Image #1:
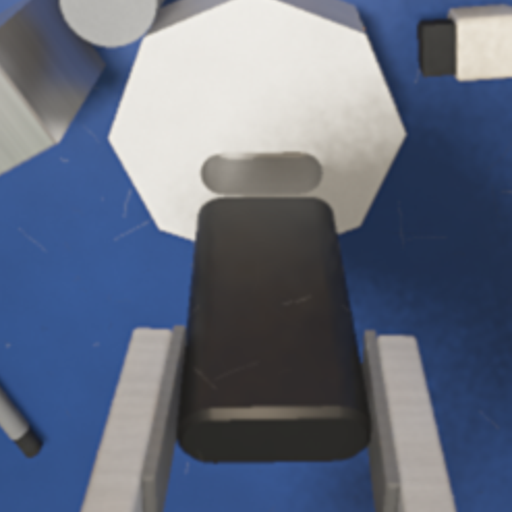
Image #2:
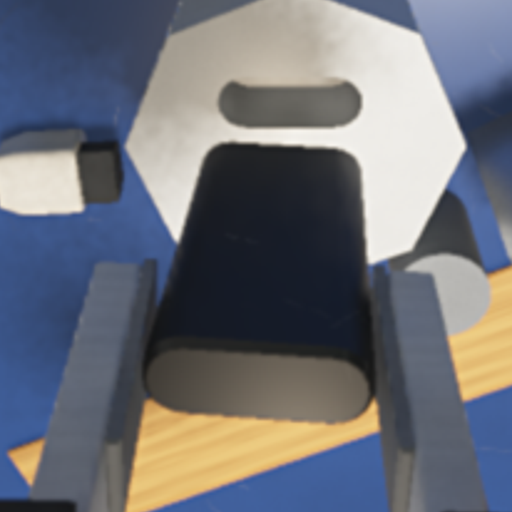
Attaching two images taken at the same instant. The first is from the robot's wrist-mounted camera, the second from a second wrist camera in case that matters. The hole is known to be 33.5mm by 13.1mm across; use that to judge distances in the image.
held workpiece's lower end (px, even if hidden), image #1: (265,216)
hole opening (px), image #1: (261,173)
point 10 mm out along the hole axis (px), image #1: (260,192)
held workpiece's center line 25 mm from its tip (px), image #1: (268,285)
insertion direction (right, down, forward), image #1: [0.00, -0.36, 0.93]
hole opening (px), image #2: (290,103)
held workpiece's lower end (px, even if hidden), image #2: (281,169)
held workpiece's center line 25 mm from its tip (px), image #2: (274,235)
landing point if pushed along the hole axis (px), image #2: (283,111)
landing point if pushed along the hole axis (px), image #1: (267,167)

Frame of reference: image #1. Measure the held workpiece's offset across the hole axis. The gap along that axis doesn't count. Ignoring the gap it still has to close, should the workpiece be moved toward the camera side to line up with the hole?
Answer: No

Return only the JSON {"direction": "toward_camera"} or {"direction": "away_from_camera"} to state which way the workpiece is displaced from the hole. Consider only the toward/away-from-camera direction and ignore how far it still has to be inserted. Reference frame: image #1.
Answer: {"direction": "toward_camera"}

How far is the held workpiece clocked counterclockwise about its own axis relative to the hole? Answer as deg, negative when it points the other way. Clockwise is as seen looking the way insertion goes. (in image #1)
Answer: -2

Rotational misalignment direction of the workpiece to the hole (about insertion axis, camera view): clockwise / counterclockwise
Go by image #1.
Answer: clockwise

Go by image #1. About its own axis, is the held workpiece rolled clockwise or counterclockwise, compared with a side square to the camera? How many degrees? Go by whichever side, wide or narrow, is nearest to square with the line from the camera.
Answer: 3 deg clockwise

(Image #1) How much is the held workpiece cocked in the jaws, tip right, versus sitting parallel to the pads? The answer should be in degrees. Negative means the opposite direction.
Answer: -3

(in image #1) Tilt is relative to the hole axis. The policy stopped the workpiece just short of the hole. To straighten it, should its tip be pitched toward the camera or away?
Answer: Its tip should be pitched away from the camera.

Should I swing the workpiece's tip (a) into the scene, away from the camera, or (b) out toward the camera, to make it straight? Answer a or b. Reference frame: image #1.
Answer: a

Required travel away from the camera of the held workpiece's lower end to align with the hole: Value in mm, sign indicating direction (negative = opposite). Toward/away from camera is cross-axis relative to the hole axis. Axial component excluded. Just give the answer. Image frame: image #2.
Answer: -2.1

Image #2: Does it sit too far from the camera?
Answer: Yes.
